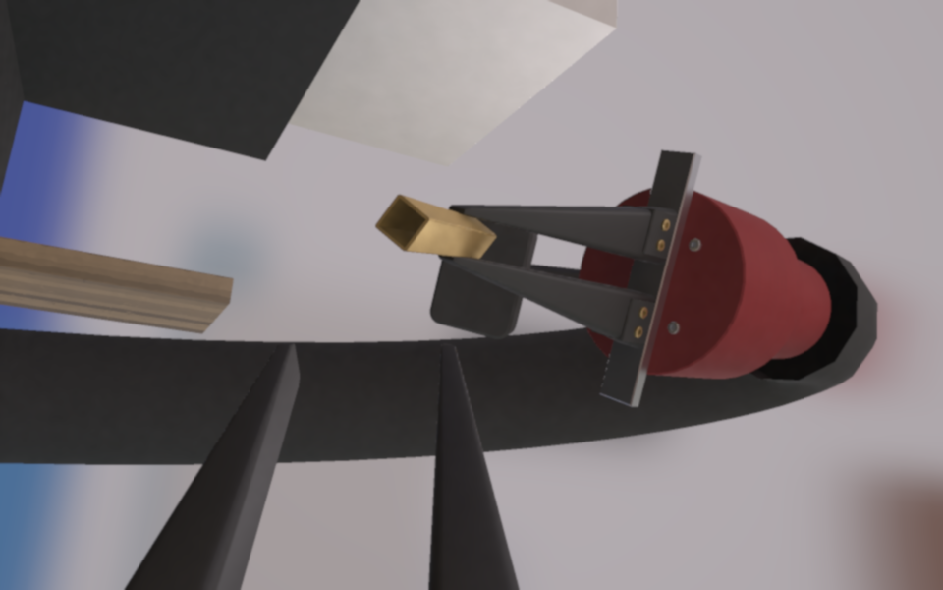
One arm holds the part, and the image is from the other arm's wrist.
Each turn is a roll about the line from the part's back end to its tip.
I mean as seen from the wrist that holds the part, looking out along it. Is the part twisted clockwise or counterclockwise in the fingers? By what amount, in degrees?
Counterclockwise, 25.4 degrees
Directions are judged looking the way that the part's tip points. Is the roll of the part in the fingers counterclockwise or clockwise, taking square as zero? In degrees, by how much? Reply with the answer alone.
Counterclockwise, 25.4 degrees
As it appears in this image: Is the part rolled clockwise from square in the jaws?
Yes
